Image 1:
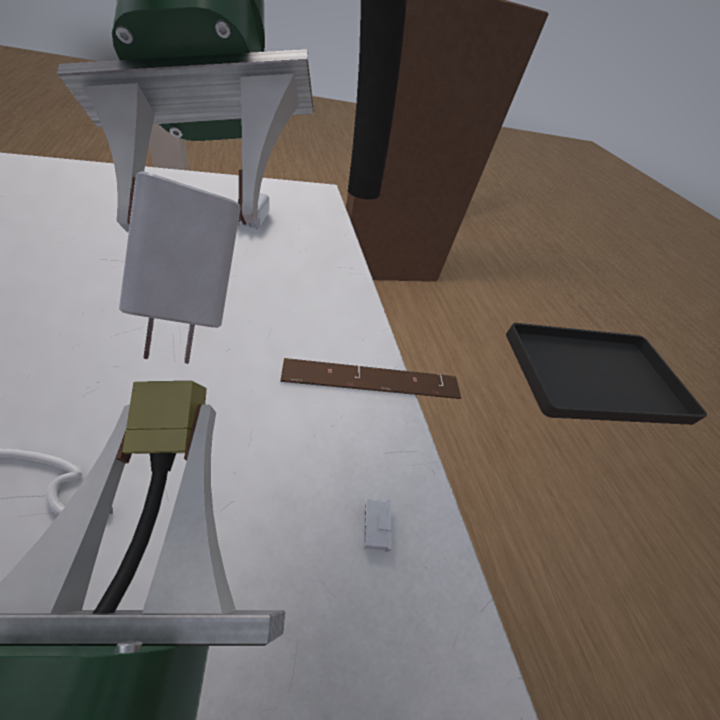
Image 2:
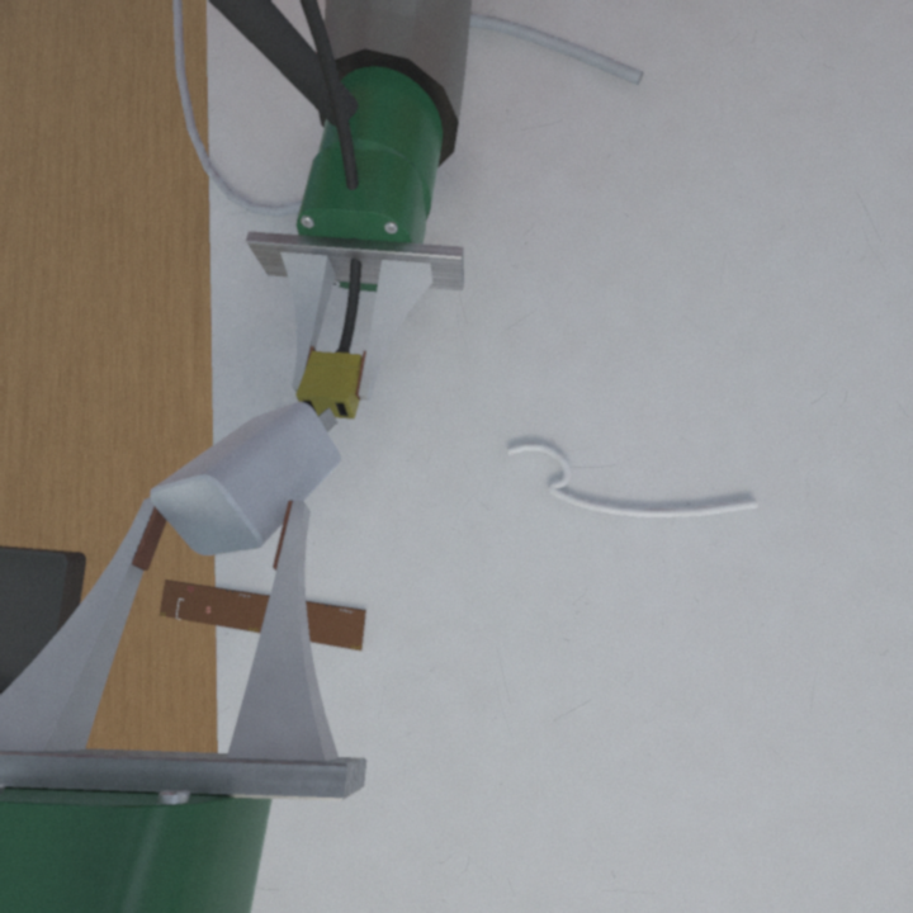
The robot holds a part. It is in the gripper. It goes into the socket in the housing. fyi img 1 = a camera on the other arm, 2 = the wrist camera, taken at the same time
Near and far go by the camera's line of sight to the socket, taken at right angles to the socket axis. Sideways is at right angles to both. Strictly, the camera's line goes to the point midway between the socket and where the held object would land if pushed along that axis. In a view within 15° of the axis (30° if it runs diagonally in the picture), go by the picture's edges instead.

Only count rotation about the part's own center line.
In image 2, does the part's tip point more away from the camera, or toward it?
away

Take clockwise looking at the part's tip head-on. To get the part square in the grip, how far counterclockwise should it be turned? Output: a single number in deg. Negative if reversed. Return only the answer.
25

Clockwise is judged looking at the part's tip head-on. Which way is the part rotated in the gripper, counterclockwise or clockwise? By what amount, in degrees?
clockwise, 25 degrees

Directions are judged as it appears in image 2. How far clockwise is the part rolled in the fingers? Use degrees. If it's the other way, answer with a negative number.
-25

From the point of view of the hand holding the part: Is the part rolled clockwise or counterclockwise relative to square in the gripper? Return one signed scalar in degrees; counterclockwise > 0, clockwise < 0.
25
